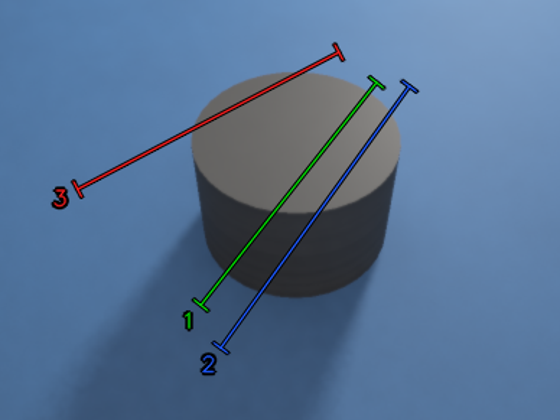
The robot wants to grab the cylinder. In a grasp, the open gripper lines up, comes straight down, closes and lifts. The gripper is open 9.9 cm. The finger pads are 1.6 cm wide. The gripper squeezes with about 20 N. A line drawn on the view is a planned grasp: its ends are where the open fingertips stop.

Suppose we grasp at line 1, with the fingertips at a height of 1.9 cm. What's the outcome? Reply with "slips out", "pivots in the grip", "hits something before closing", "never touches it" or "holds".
holds
